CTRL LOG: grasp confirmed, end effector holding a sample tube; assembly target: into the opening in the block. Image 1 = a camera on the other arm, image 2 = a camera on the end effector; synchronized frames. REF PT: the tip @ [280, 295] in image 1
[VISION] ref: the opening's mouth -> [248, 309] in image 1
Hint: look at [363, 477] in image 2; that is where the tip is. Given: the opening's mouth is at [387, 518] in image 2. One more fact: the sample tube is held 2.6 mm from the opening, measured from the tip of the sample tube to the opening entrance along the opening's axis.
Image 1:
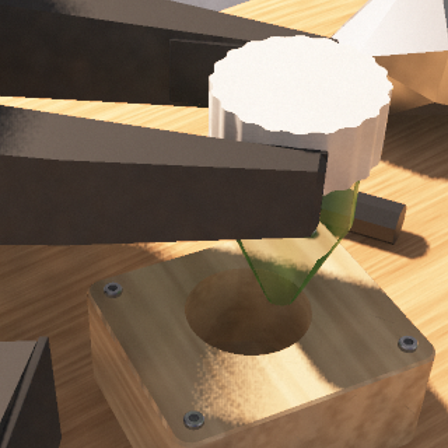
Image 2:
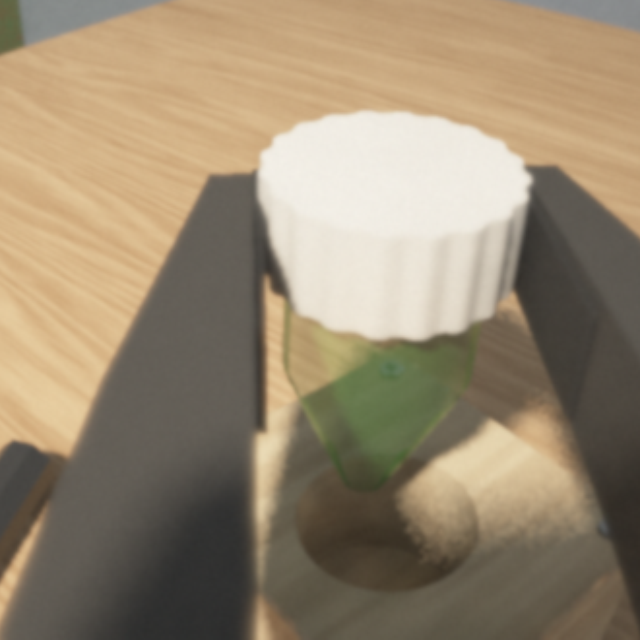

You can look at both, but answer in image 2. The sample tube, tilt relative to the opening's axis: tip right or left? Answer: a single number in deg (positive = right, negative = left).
-1
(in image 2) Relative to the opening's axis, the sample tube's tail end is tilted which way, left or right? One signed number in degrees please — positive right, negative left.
1
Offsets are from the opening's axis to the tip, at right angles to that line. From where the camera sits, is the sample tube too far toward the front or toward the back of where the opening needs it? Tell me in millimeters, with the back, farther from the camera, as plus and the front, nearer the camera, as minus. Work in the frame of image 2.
+6 mm
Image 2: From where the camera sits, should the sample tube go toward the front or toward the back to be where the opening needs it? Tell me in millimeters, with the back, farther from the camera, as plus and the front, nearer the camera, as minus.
-6 mm
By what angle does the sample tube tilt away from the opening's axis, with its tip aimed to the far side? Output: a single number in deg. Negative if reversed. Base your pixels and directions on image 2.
0
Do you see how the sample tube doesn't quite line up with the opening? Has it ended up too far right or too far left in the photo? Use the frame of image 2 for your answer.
It's ended up too far left.
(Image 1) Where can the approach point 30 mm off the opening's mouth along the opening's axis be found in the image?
[256, 200]
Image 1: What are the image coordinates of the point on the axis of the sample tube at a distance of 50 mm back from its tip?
[298, 98]
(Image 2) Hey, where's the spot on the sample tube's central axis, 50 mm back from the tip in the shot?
[393, 192]
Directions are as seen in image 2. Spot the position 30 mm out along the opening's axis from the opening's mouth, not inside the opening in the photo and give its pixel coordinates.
[406, 367]
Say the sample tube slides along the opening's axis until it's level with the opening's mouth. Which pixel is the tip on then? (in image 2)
[362, 488]
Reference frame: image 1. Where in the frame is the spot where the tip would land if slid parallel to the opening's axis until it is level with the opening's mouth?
[279, 303]
